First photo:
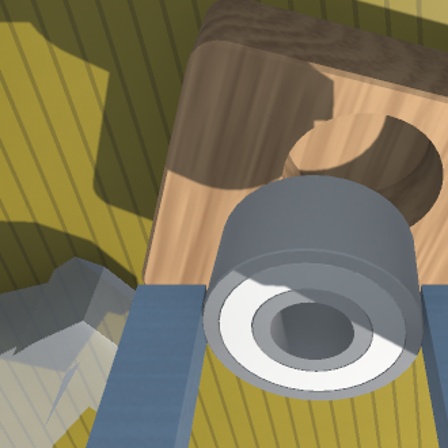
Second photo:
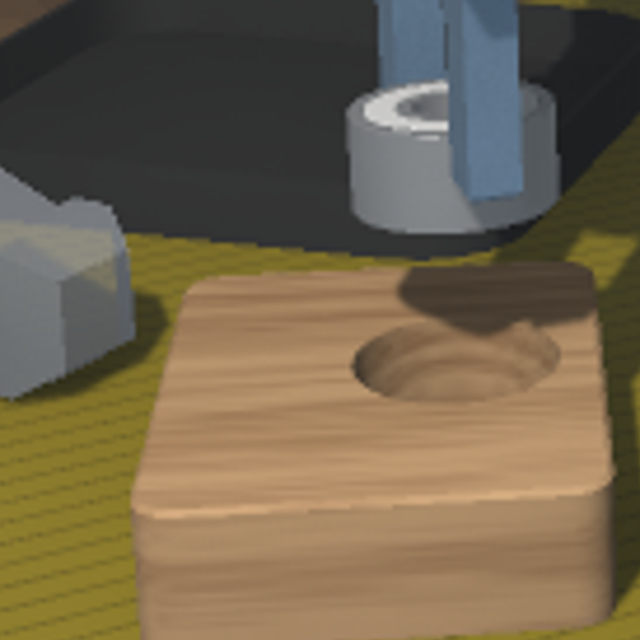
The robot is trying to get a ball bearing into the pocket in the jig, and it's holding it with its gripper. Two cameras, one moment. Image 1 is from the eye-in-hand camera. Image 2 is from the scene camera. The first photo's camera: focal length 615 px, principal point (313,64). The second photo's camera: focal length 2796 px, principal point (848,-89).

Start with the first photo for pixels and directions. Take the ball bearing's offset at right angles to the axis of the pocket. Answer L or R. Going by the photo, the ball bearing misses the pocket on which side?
L
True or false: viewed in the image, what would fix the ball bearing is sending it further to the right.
True
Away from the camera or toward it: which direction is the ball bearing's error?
Toward the camera.
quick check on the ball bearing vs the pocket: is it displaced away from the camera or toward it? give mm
toward the camera, 5 mm
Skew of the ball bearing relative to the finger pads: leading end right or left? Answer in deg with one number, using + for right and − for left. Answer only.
3
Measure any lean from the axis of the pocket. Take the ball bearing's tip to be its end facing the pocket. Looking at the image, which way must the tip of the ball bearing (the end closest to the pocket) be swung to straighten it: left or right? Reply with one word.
left
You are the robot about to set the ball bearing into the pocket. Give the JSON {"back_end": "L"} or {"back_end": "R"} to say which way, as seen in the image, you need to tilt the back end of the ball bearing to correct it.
{"back_end": "R"}
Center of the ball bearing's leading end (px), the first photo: (317,252)
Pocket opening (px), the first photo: (362,180)
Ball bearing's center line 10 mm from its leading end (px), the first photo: (314,290)
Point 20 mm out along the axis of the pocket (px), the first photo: (369,239)
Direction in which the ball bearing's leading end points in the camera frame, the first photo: [0.06, -0.47, 0.88]
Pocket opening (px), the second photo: (456,359)
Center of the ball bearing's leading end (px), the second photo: (456,200)
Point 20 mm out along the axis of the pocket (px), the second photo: (452,262)
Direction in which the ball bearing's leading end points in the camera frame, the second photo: [0.02, 0.98, 0.22]
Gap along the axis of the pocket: 28 mm
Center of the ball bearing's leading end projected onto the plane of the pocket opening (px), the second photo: (461,333)
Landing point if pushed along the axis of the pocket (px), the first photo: (316,167)
